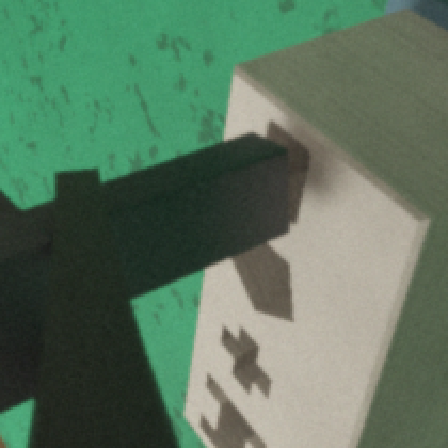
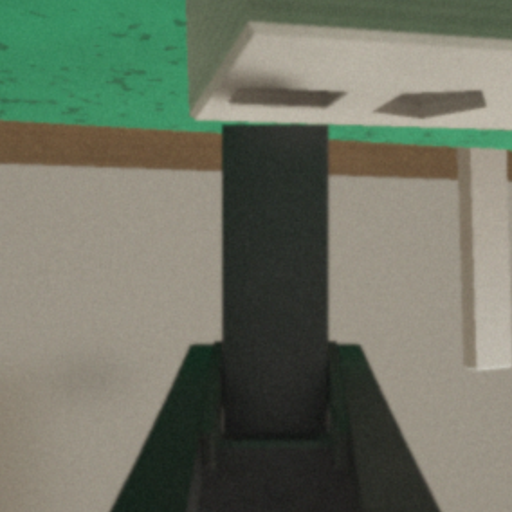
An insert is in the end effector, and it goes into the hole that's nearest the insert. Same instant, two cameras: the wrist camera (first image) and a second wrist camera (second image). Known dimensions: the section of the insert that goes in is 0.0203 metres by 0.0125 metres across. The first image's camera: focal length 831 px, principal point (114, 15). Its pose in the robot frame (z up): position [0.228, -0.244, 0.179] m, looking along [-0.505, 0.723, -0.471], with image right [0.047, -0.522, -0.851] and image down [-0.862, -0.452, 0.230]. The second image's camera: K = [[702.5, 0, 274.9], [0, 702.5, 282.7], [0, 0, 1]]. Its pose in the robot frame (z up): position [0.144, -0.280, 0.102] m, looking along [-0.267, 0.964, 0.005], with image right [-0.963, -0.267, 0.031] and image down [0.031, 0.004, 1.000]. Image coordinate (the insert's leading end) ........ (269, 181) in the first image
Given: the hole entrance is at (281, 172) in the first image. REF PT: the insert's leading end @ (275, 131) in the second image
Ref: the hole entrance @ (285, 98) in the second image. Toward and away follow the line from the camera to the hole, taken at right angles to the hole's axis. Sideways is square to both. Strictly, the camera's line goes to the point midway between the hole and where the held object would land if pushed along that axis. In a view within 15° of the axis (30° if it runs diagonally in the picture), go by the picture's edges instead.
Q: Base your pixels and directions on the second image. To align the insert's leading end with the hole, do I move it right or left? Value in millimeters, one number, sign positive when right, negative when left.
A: 2.2
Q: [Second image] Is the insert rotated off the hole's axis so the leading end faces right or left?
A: Right
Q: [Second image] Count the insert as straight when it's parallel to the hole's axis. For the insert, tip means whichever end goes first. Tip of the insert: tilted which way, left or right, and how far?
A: 2° to the right
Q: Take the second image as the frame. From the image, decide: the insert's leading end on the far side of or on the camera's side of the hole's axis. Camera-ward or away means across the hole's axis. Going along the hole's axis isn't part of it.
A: Camera's side
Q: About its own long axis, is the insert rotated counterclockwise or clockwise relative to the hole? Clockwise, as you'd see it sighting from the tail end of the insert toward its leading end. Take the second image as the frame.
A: Counterclockwise
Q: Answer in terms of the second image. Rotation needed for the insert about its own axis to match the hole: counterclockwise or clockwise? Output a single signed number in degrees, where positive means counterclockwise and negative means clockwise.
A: -16
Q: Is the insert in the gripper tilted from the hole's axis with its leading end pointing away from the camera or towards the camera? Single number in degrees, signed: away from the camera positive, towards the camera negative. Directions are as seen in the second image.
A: 0
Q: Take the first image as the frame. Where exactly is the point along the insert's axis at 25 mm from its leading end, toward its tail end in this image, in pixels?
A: (176, 217)
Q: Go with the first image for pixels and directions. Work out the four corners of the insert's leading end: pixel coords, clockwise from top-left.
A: (250, 130), (288, 149), (289, 234), (252, 211)
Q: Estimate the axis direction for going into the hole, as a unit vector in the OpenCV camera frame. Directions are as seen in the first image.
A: [0.85, -0.23, 0.47]
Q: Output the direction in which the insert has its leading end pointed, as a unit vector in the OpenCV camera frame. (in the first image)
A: [0.86, -0.20, 0.48]
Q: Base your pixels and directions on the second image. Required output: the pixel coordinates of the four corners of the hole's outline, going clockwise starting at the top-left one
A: (240, 87), (348, 92), (324, 109), (225, 105)
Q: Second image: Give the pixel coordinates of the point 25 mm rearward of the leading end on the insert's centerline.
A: (275, 257)
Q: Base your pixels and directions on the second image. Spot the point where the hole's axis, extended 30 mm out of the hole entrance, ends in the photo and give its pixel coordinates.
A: (289, 246)
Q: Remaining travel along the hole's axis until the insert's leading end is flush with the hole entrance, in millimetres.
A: 7.5 mm
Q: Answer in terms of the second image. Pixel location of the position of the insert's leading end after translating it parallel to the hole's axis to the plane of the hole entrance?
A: (274, 93)
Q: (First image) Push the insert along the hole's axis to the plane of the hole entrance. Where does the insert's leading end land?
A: (295, 170)
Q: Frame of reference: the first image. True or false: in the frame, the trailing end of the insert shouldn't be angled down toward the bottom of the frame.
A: False
